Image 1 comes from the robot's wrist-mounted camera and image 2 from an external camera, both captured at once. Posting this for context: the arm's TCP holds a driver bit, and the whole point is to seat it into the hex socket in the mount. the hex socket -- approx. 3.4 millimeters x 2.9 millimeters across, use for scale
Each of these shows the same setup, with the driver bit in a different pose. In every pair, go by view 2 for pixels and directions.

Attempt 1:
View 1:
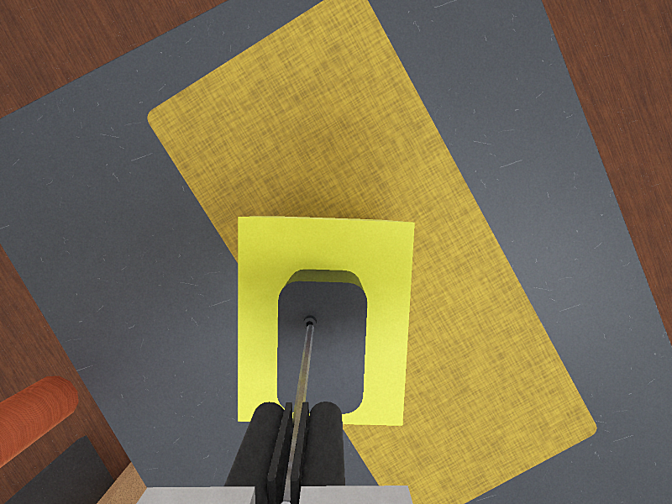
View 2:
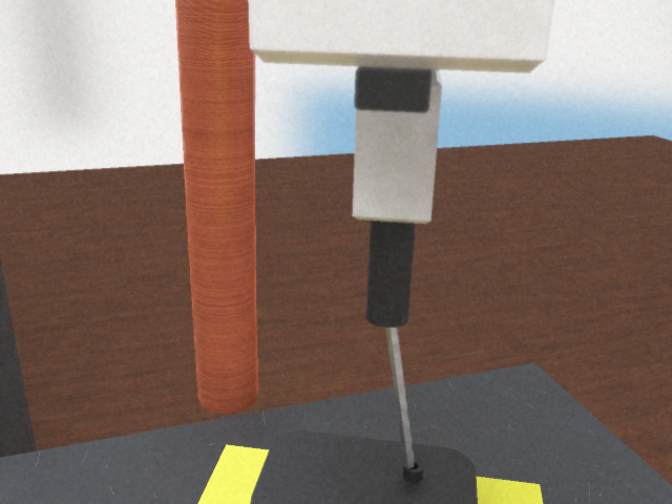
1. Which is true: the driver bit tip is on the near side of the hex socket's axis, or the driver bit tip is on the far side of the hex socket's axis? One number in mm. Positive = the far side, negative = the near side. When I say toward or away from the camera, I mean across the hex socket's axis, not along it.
-0.4

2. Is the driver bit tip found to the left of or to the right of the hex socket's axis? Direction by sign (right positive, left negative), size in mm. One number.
-1.2
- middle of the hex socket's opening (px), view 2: [413, 465]
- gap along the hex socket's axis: 0.4 mm

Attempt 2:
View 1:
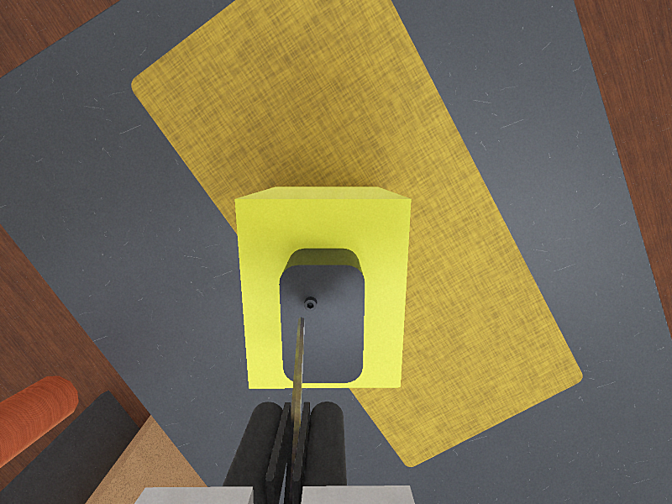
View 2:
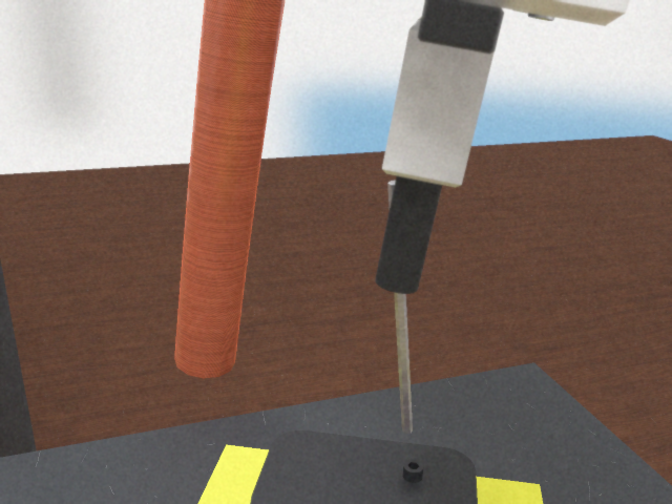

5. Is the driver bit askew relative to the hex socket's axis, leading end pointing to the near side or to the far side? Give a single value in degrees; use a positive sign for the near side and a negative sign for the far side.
-3

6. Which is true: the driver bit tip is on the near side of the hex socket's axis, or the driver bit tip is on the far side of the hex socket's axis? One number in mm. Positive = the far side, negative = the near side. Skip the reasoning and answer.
+3.2

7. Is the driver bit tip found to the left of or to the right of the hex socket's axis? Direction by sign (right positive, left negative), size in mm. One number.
-2.5
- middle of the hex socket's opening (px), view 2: [413, 465]
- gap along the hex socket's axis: 9.4 mm
